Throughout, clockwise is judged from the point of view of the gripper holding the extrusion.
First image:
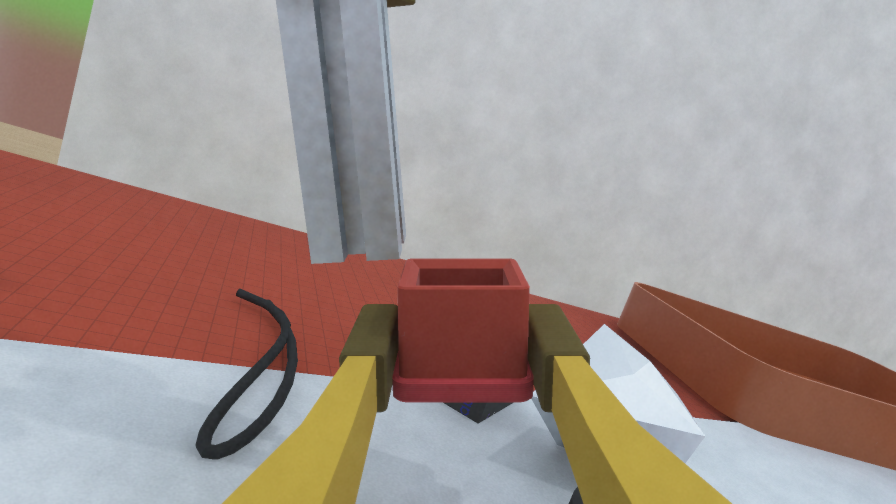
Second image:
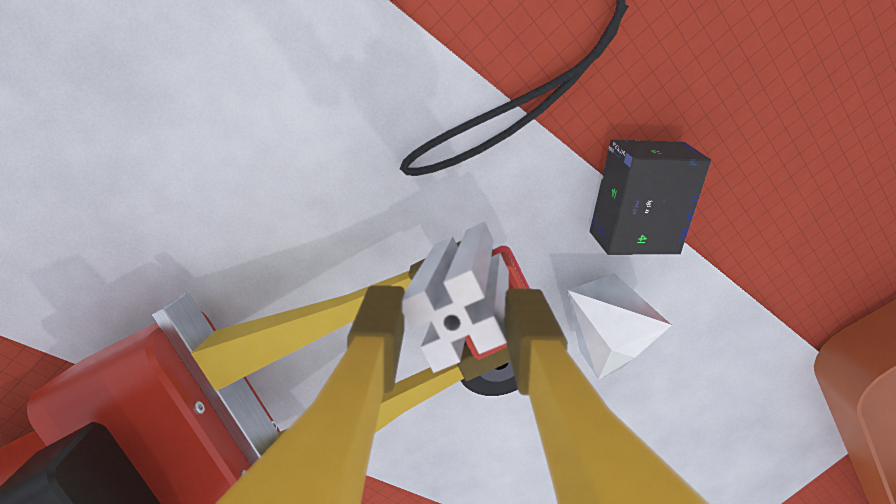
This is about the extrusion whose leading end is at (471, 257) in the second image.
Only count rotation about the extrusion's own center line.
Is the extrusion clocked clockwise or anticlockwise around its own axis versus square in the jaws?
Anticlockwise

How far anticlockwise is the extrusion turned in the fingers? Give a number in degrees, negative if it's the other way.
27
